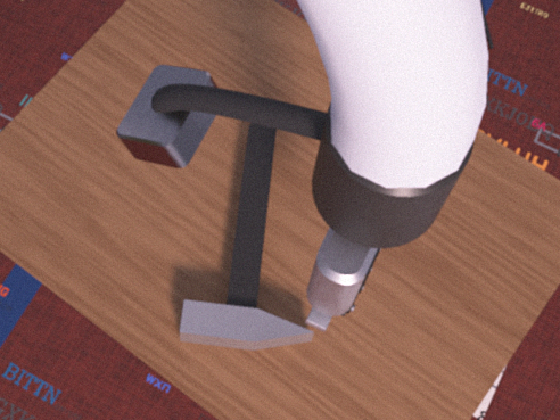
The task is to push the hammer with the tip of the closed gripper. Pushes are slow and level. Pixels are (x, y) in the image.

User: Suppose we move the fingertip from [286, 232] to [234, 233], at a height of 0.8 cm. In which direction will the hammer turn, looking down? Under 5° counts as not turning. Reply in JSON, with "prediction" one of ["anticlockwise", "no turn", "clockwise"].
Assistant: {"prediction": "anticlockwise"}
